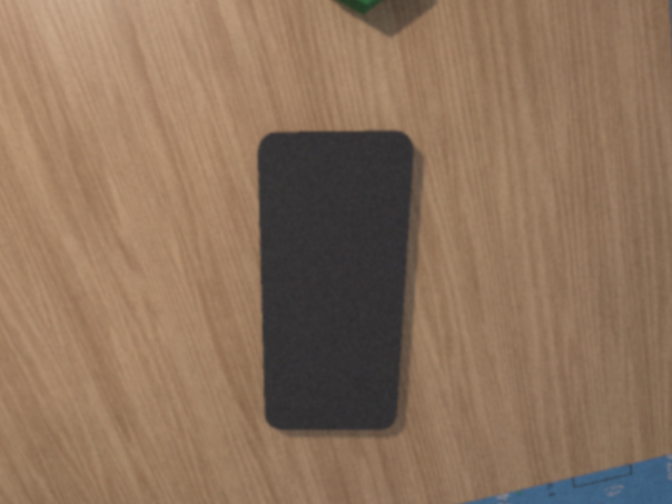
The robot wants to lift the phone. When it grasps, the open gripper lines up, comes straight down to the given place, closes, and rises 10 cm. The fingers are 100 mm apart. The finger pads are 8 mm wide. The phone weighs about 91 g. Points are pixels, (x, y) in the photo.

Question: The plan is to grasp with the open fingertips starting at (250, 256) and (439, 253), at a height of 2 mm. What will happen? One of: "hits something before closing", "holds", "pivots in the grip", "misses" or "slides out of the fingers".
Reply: holds
